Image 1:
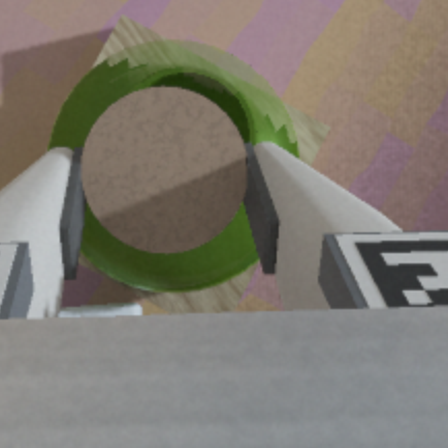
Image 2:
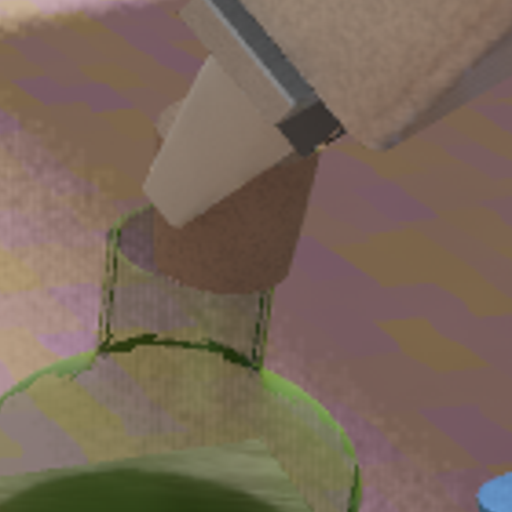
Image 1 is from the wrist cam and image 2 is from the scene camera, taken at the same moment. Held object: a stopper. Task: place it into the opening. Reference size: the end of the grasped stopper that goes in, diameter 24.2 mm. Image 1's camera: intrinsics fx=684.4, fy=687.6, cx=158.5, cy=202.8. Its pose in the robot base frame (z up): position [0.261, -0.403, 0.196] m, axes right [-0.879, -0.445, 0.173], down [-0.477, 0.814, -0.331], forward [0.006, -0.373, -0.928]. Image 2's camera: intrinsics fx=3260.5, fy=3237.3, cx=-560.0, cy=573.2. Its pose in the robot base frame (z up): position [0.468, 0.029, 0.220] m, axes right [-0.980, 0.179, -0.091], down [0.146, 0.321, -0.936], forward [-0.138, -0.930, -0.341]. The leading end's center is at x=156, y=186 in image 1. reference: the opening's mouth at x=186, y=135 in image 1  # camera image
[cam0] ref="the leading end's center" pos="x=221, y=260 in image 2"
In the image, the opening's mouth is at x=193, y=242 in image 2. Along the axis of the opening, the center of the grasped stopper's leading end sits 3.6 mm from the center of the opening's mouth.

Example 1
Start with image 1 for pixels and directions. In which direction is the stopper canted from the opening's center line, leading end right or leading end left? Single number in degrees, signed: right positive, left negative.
-2
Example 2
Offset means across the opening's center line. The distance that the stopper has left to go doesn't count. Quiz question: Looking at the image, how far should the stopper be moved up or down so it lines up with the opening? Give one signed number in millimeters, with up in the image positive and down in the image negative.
+10 mm
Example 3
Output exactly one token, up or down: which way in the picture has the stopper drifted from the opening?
down
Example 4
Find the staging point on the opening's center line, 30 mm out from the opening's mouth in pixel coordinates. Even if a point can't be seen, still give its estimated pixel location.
x=199, y=102
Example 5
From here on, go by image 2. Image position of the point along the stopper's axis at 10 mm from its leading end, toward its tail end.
x=229, y=206
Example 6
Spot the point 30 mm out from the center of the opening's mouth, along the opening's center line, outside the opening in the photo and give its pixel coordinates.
x=213, y=82
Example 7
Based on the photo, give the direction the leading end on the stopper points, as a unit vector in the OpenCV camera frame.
[0.02, 0.82, 0.58]
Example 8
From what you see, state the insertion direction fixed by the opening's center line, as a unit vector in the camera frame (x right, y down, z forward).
[0.03, 0.79, 0.61]
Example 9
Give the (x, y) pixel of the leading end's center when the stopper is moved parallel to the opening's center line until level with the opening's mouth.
x=219, y=279
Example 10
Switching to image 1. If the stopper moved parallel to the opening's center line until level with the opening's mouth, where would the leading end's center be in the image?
x=155, y=188
